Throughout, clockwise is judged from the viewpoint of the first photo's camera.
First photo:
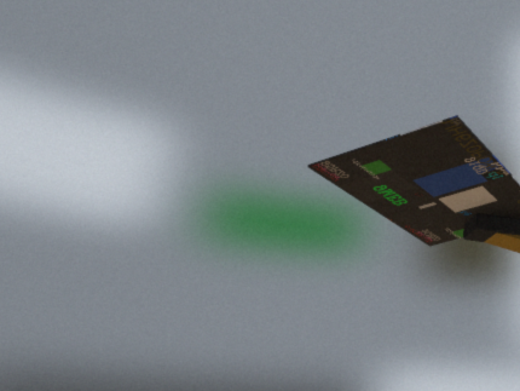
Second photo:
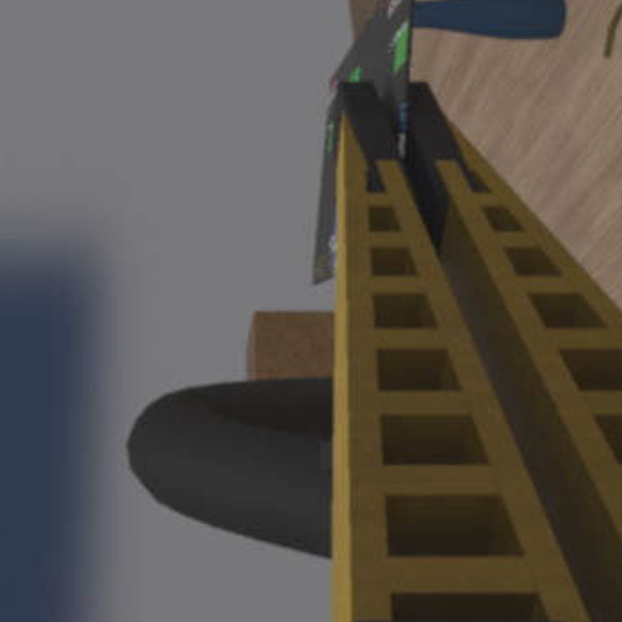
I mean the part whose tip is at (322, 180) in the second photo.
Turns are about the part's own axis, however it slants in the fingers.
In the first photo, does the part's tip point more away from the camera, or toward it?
toward
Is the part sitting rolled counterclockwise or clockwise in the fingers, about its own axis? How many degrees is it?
7° counterclockwise
